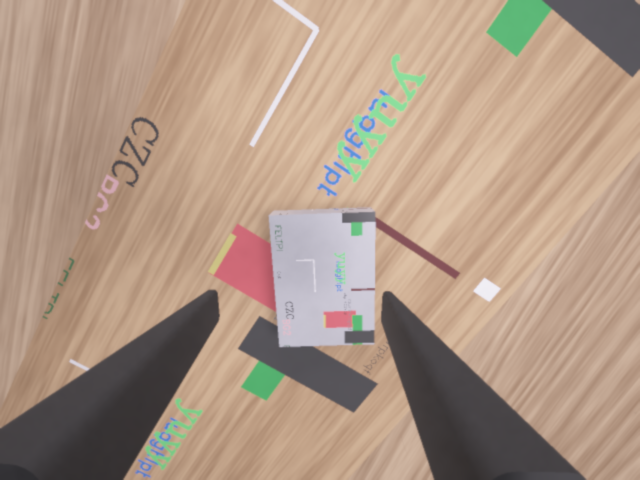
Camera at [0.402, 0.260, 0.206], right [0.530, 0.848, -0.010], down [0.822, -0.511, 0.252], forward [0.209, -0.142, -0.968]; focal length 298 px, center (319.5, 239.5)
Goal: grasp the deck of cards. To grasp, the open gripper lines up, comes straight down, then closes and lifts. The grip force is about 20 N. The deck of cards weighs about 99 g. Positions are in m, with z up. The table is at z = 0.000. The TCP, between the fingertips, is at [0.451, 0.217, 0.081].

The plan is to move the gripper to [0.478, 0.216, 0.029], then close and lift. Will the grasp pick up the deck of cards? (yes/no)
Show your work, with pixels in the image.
Open fingertips: [270, 301] and [385, 302]
Their height above the table: 0.029 m
Way in: clear.
Between the pads: nothing. They close 0.010 m short of it.
Answer: no

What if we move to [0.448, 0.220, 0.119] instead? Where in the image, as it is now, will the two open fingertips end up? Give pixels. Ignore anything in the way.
[182, 345] and [406, 348]

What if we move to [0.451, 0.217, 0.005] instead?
[255, 255] and [361, 256]
